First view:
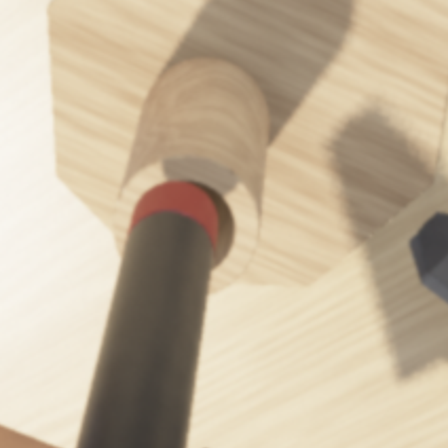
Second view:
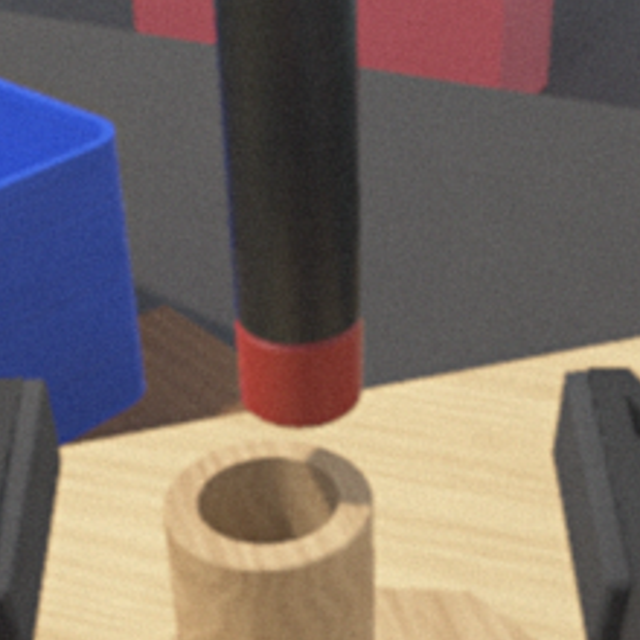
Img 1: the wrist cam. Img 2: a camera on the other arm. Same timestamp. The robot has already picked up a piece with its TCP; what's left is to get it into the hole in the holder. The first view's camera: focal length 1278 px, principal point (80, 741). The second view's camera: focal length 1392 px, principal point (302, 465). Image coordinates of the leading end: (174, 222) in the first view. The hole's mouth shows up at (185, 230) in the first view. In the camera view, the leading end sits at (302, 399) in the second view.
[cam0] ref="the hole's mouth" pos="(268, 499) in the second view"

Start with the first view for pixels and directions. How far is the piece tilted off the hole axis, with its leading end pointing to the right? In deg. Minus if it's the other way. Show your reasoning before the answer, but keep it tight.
Leading end at (174, 222)
50 mm back along its center line: (147, 367)
If it were straight, that would be at (147, 367)
The difference has a component of 0.0 px to the right
At about 6.51 px/mm, that's 0.0 / 6.51 = 0.0 mm
Its back end leans asin(0.0 / 50) = 0° that way
=> 0
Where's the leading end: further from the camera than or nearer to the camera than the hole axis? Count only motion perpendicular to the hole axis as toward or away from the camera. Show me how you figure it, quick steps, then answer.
The first view: leading end at (174, 222), hole at (185, 230)
The second view: leading end at (302, 399), hole at (268, 499)
Let g be the gap along the axis, d the offset away from the first view's camera, and s the offset to the right in the first view
s ≈ -2.2 mm
In the first view it looks -1.1 mm out along the axis: 0.43 g + 0.9 d + 0.01 s = -1.1
In the second view it looks 12.7 mm out along the axis: 0.79 g - 0.27 d - 0.55 s = 12.7
Solving: g = 12.2 mm, d = -7.0 mm
=> Nearer
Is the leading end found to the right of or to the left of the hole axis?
Left
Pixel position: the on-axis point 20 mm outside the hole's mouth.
(176, 281)
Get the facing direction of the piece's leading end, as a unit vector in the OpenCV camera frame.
[0.14, -0.72, 0.68]
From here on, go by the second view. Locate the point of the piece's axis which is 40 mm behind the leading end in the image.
(289, 106)
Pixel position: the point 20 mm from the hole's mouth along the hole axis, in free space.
(260, 372)
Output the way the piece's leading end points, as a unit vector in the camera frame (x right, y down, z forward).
[0.03, 0.80, 0.59]
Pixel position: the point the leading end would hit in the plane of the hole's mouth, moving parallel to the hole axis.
(305, 474)
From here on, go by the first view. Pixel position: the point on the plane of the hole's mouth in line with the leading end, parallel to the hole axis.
(180, 193)
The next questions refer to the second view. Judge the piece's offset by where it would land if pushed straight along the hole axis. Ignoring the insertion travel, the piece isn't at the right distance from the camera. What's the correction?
Bring it closer to the camera.
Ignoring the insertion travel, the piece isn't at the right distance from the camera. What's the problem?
It's too far from the camera.
